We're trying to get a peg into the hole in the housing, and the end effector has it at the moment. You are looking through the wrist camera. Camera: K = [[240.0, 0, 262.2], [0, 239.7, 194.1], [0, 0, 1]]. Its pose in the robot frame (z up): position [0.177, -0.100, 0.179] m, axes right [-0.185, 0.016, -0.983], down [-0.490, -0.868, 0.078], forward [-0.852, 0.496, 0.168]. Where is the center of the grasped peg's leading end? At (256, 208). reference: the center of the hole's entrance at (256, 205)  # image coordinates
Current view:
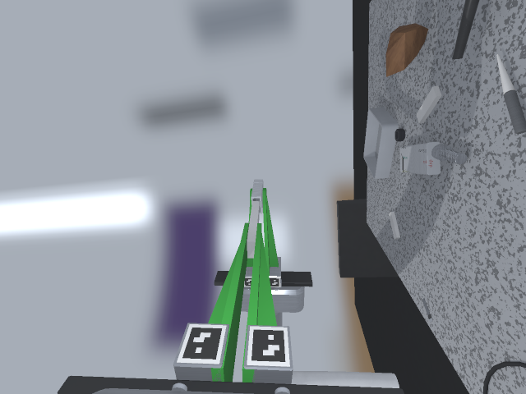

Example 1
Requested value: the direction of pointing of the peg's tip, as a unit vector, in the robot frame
[-0.48, 0.87, 0.06]

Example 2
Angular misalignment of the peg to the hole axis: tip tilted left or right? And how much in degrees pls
left, 1°

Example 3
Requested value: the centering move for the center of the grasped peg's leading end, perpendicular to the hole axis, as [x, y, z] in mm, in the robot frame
[-1.5, -0.8, 0.2]

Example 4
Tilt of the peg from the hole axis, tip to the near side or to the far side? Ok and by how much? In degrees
far side, 1°

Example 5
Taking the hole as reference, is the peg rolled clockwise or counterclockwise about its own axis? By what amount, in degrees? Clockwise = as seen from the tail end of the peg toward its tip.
clockwise, 3°

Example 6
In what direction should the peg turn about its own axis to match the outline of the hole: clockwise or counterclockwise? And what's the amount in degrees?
counterclockwise, 3°

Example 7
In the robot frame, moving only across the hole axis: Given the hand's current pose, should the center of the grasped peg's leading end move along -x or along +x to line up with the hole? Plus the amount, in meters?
-x, 0.0015 m

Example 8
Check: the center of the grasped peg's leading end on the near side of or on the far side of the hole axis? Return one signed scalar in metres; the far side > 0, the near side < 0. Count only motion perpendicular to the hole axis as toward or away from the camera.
-0.0017

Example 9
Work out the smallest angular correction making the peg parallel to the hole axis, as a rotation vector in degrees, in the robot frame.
[-1, 0, -1]
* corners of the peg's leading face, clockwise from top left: (252, 201), (259, 201), (259, 215), (252, 215)
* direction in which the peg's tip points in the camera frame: [0.04, -0.52, 0.86]
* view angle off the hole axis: 35°
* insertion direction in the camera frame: [0.05, -0.53, 0.85]
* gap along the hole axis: 0.0074 m
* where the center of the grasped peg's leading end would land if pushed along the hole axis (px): (256, 204)
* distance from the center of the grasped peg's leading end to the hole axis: 0.0017 m
